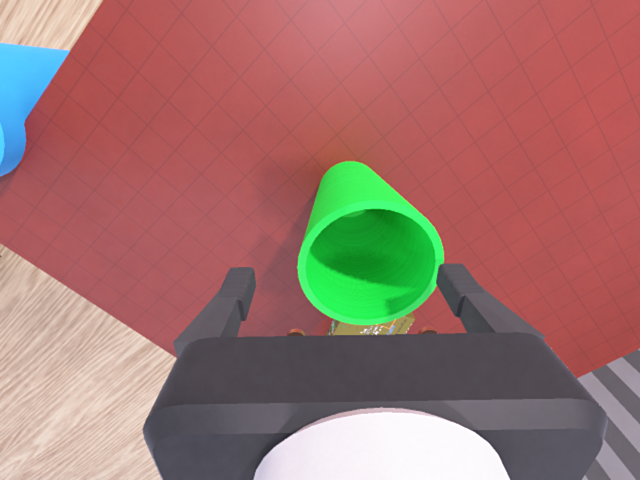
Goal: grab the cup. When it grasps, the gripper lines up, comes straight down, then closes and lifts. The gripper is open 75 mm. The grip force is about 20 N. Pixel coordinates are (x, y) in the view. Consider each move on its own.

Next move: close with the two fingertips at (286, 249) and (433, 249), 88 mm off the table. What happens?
It's held firmly, and lifts cleanly.

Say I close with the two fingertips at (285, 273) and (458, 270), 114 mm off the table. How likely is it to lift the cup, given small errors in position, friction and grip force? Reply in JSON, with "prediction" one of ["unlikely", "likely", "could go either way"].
{"prediction": "unlikely"}

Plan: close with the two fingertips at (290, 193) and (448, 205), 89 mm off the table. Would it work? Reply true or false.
false

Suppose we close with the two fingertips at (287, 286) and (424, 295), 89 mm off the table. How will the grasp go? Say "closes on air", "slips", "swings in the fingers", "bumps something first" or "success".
slips

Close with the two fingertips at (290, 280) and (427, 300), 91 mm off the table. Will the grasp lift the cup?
No.

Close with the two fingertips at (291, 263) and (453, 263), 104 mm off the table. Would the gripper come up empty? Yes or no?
No

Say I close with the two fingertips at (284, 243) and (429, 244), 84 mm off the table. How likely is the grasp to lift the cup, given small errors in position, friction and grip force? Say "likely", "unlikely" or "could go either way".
likely

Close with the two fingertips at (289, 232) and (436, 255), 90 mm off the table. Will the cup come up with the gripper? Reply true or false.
true

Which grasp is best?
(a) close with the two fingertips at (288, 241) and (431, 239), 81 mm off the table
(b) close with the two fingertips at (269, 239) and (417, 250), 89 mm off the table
(a)

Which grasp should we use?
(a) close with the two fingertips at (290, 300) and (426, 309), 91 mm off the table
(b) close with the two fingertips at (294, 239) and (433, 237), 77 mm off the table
(b)
